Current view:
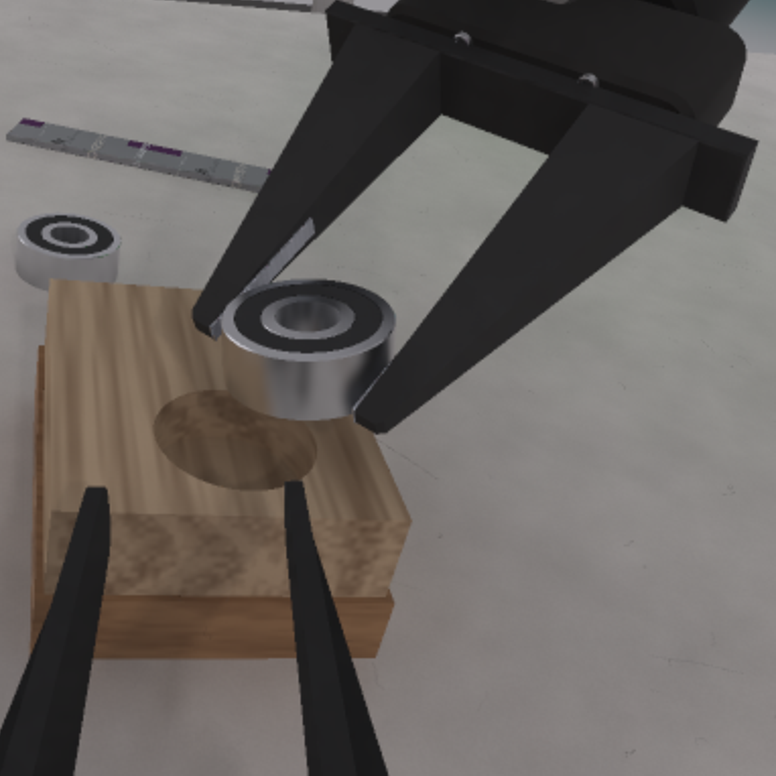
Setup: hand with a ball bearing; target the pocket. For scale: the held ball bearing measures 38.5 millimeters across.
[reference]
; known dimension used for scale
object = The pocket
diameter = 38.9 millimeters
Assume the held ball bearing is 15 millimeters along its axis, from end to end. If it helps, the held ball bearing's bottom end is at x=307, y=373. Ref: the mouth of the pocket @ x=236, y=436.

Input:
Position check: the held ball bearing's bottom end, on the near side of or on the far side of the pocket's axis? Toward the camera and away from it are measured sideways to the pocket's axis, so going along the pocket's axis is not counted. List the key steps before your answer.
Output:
Leading end at x=307, y=373, pocket at x=236, y=436
Gap along the axis ≈ 18.4 mm
Pushed straight in, it lands at x=291, y=437
Its miss has a component of 11.8 px to the far side
Scale that way ≈ 2.46 px/mm
Offset = 11.8 / 2.46 = 4.8 mm
Answer: Far side
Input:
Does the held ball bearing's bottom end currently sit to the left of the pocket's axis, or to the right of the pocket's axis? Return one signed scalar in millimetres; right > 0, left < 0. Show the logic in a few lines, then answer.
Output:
Leading end at x=307, y=373, pocket at x=236, y=436
Gap along the axis ≈ 18.4 mm
Pushed straight in, it lands at x=291, y=437
Its miss has a component of 54.6 px right
Scale that way ≈ 4.25 px/mm
Offset = 54.6 / 4.25 = 12.8 mm
Answer: 12.8
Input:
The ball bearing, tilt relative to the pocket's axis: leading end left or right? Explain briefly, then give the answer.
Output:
Leading end at x=307, y=373
10 mm back along its center line: x=307, y=335
If it were straight, that would be at x=316, y=336
The difference has a component of 9.3 px left
At about 4.51 px/mm, that's 9.3 / 4.51 = 2.1 mm
Its back end leans asin(2.1 / 10) = 12° that way, so its leading end points right
Answer: Right
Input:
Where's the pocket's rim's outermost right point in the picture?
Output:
x=317, y=455
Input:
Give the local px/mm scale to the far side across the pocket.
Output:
2.5
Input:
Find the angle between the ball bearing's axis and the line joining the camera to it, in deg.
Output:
59°
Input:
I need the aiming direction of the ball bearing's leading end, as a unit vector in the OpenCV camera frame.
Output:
[0.05, 0.86, 0.51]
